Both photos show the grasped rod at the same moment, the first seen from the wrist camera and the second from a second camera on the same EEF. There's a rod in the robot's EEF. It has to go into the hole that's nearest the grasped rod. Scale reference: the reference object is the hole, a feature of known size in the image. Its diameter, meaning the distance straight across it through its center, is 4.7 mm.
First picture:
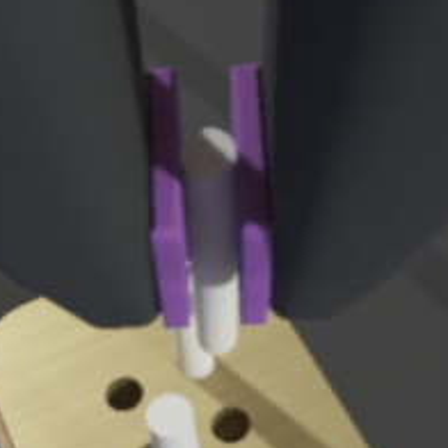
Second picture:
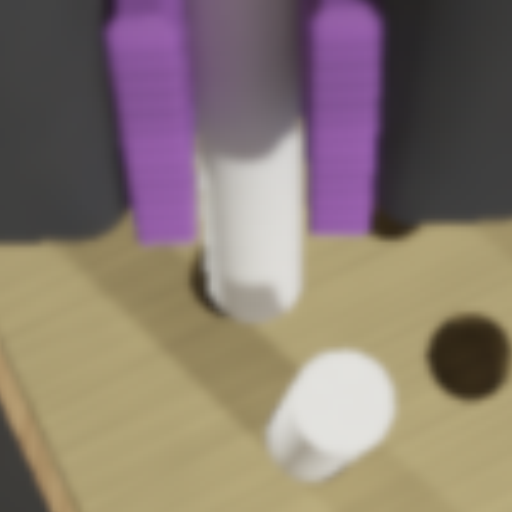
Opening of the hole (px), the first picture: [230, 424]
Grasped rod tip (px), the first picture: [216, 335]
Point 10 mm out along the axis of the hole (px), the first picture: [225, 382]
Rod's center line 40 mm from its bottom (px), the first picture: [208, 164]
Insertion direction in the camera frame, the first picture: [0.07, 0.65, 0.76]
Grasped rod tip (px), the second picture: [254, 278]
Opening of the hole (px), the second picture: [232, 274]
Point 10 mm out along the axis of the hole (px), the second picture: [237, 251]
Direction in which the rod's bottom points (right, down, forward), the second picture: [0.02, 0.47, 0.88]
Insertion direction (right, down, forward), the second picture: [-0.02, 0.27, 0.96]
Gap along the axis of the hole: 16.4 mm
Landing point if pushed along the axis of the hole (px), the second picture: [245, 313]
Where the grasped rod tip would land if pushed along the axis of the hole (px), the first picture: [224, 409]
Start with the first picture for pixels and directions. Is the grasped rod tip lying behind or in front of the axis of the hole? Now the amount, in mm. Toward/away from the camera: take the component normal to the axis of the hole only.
Behind, 2.1 mm
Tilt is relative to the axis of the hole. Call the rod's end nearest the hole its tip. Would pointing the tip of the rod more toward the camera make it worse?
No
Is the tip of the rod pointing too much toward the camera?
No
